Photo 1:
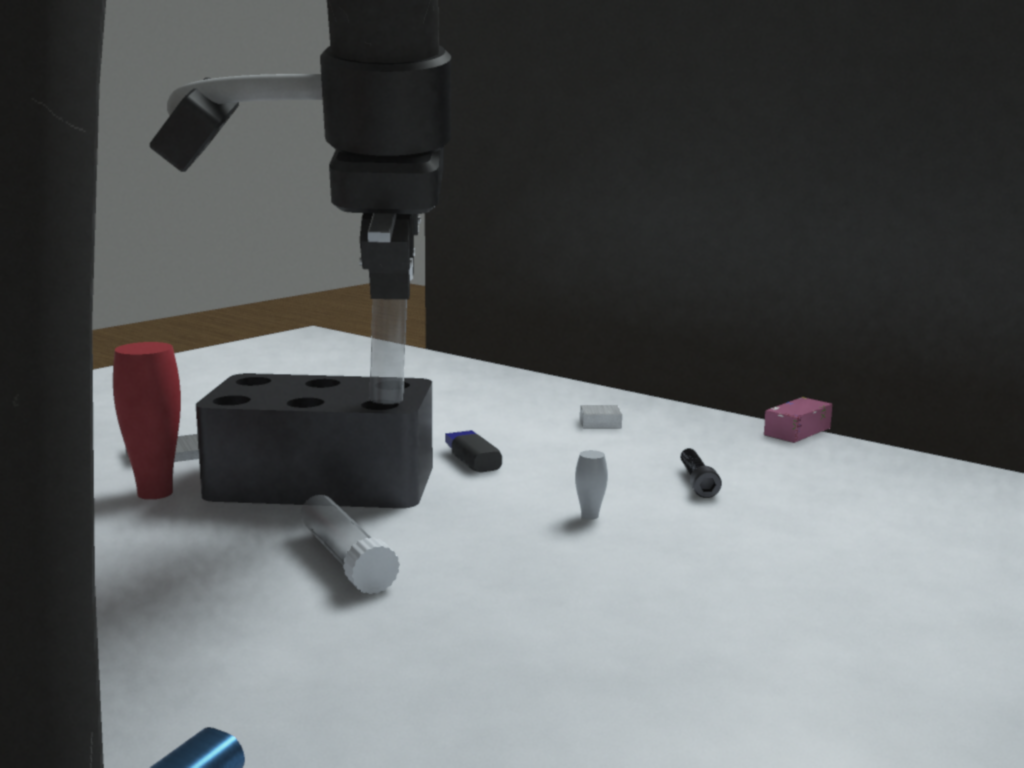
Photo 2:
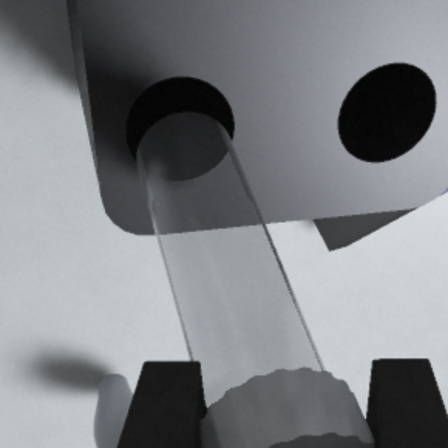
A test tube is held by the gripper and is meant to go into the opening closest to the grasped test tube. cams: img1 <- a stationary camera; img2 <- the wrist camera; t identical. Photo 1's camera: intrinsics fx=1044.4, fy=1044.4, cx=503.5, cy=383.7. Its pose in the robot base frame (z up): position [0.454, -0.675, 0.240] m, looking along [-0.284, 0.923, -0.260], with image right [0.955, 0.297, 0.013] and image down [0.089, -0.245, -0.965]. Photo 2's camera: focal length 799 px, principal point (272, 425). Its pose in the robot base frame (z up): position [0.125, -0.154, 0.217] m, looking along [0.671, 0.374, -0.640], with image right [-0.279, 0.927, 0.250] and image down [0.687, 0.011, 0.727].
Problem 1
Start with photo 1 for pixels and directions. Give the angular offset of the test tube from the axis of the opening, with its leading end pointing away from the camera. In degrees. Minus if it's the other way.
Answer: 0

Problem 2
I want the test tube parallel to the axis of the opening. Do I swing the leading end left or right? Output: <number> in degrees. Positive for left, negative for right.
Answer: -3

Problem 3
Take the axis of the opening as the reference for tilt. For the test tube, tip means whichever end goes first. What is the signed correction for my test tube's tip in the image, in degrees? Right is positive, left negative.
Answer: 3°

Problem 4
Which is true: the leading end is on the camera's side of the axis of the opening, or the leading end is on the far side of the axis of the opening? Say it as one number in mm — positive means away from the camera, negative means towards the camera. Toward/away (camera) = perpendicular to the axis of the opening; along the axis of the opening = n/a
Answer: -0.6
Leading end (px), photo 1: (386, 400)
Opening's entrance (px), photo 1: (379, 404)
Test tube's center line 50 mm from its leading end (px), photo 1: (389, 320)
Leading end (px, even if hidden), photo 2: (184, 155)
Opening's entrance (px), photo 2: (180, 131)
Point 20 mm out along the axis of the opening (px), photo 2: (199, 181)
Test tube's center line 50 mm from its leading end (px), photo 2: (239, 314)
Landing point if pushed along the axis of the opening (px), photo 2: (182, 148)
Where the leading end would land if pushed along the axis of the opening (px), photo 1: (386, 404)

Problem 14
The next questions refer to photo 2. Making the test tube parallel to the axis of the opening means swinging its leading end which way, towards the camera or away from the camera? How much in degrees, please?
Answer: Away, 3°
